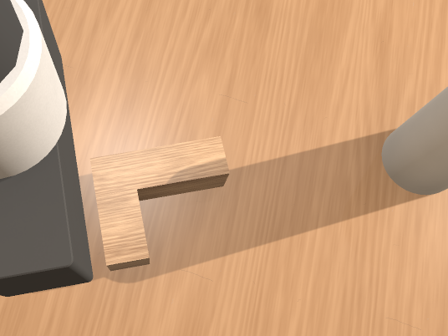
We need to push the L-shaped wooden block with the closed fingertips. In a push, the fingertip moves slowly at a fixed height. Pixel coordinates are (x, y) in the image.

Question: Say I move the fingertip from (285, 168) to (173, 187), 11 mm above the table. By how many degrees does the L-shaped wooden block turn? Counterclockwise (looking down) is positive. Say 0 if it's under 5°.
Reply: 0
